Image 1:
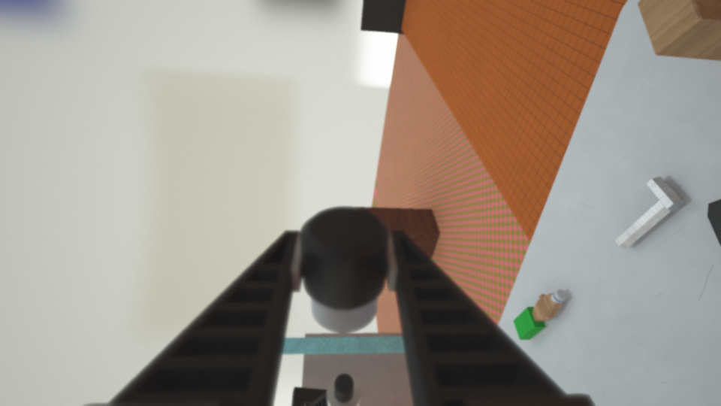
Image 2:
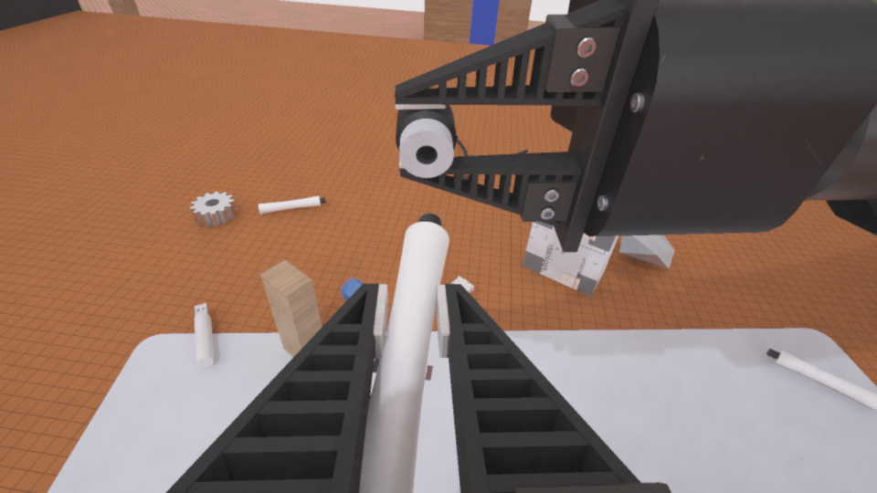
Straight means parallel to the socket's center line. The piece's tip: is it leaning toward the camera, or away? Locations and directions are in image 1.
toward
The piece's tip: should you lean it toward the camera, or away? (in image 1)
away
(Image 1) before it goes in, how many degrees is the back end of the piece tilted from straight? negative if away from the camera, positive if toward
-8°
